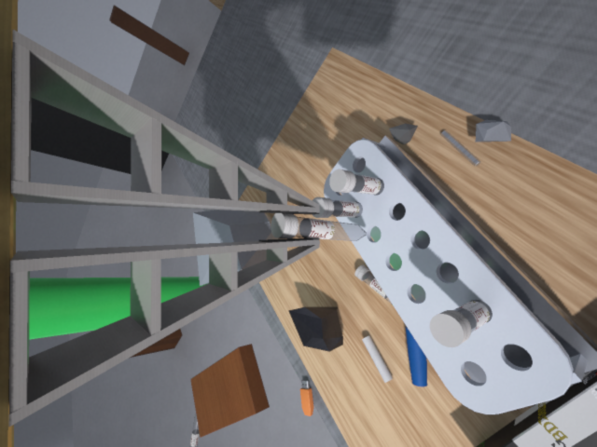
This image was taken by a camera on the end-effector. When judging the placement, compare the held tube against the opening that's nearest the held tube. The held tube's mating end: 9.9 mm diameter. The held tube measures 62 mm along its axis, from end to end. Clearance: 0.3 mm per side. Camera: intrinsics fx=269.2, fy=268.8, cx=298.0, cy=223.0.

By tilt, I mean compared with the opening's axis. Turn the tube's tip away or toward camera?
away
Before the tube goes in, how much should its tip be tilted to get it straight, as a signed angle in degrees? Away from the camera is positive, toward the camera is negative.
+2°
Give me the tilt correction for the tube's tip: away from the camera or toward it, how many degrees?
Away from the camera, 2°
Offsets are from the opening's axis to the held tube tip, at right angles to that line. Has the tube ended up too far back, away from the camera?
Yes
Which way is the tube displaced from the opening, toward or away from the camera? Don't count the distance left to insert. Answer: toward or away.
away
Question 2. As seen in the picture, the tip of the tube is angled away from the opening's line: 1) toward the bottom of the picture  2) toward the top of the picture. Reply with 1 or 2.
1
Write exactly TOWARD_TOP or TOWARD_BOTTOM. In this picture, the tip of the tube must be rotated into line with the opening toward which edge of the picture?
TOWARD_TOP
